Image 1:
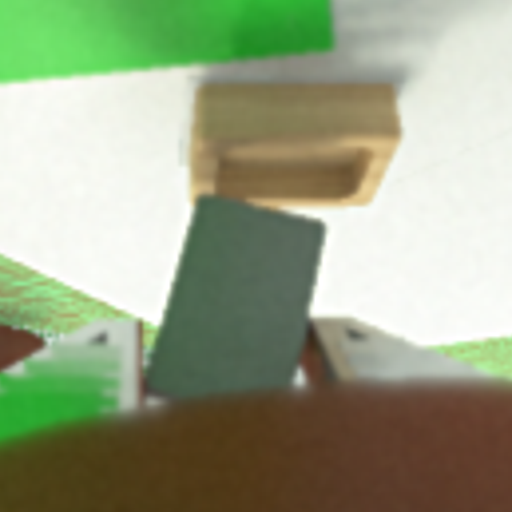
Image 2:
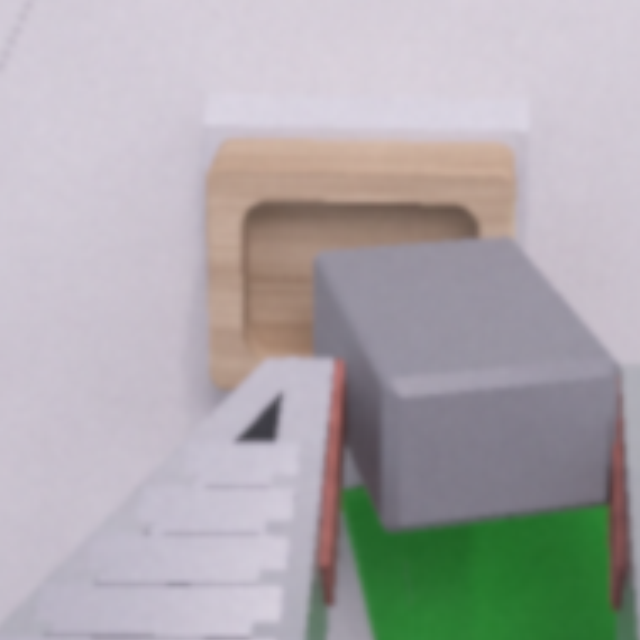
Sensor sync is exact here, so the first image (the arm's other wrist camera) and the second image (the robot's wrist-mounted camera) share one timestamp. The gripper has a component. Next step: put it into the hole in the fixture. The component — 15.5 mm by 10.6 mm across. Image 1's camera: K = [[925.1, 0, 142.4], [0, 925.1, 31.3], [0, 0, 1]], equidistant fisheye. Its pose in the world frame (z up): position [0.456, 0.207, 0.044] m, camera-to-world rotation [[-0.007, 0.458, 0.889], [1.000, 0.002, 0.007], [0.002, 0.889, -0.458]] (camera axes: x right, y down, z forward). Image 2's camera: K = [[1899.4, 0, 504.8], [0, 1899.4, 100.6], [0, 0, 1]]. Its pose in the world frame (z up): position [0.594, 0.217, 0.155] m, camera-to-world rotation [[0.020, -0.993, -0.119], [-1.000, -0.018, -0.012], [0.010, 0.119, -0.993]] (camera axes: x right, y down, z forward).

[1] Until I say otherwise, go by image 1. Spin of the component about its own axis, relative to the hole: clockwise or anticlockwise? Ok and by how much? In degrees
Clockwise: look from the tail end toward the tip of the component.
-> 0 degrees
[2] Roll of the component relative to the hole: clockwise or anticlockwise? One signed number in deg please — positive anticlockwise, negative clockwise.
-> 0
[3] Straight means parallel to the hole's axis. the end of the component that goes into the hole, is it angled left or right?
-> right
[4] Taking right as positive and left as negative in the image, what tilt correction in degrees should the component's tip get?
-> -16°
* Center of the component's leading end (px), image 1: (259, 221)
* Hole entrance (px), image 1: (292, 175)
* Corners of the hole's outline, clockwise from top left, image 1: (220, 148), (378, 146), (355, 199), (211, 201)
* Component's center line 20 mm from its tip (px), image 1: (219, 379)
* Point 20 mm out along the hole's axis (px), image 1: (305, 332)
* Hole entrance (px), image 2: (360, 283)
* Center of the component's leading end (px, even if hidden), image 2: (413, 305)
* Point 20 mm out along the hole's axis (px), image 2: (341, 393)
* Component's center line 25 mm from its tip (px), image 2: (505, 449)
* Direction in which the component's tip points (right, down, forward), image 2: [-0.28, -0.26, 0.92]
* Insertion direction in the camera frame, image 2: [-0.01, -0.28, 0.96]
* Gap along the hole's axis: 6 mm
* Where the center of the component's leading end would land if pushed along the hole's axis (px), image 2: (415, 277)
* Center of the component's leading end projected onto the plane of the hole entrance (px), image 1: (256, 178)
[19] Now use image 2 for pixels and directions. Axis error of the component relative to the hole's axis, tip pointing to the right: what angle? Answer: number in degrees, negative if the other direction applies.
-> -16
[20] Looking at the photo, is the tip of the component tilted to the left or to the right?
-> To the left.
